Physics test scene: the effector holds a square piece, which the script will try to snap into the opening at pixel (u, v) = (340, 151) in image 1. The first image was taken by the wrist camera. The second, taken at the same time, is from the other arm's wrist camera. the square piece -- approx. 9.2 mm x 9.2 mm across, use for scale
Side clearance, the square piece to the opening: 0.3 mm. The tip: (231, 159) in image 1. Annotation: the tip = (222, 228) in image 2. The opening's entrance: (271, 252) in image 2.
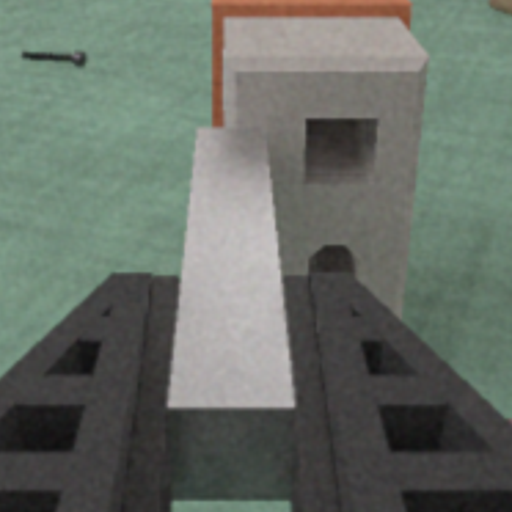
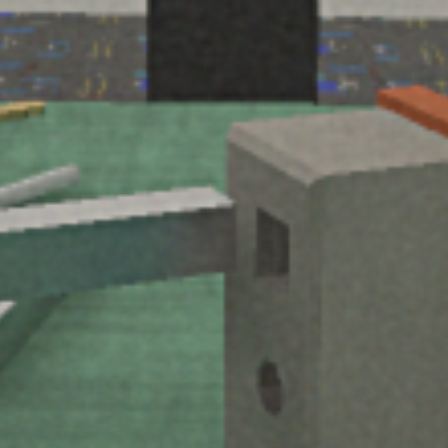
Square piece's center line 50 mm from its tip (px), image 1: (231, 388)
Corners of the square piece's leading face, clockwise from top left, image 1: (197, 127), (265, 127), (263, 189), (198, 189)
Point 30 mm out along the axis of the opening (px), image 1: (374, 259)
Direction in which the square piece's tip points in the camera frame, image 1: [0.00, -0.43, 0.90]
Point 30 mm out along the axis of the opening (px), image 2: (47, 281)
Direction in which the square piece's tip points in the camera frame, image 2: [0.88, -0.13, 0.45]
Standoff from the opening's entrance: 0.1 mm
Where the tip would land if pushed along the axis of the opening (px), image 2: (223, 227)
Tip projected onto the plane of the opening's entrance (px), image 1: (231, 158)
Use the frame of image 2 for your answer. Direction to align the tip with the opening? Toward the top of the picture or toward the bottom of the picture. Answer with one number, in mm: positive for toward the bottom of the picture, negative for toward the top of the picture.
4.0
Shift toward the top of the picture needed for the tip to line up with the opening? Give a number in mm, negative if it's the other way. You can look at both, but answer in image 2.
-4.0
